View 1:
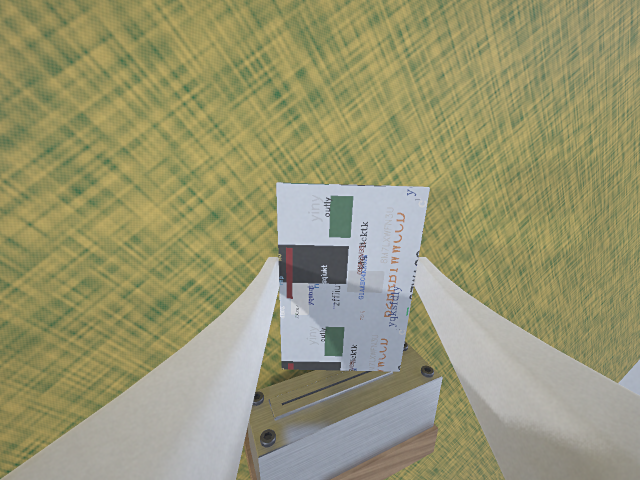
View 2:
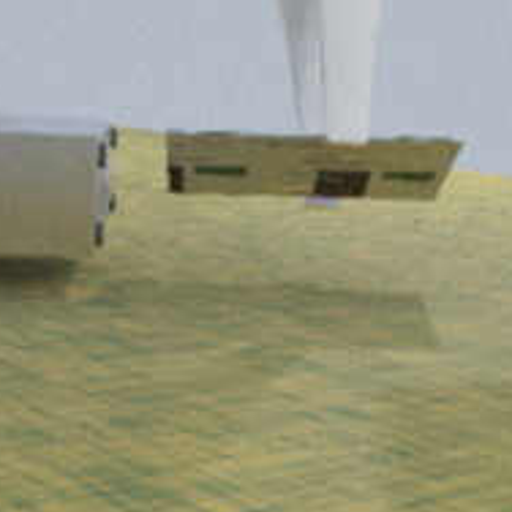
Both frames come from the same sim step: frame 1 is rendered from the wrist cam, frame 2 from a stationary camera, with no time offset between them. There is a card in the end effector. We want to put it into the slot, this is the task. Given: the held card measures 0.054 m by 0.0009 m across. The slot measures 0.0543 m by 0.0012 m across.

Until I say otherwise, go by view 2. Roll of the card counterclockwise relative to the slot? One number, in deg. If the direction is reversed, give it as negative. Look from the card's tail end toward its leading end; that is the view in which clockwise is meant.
-24
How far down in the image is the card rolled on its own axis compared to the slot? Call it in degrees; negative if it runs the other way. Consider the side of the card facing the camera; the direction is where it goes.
-24
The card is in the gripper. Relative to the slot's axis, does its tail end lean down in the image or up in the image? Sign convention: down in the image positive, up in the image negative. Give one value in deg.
-1
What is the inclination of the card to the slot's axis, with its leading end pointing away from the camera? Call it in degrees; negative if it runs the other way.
1
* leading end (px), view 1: x=340, y=370
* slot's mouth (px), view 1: x=334, y=384
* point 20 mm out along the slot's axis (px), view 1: x=334, y=353
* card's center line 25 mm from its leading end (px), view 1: x=343, y=325
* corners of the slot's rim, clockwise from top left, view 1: x=283, y=402, x=377, y=367, x=378, y=368, x=284, y=404
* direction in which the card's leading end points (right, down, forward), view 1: [-0.03, 0.93, 0.37]
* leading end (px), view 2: x=166, y=163
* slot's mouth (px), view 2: x=109, y=186
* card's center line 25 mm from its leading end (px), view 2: x=249, y=165
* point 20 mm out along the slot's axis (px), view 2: x=176, y=189
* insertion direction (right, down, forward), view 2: [-1.00, -0.04, -0.08]
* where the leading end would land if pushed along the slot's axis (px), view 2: x=110, y=160
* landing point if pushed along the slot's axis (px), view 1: x=340, y=397
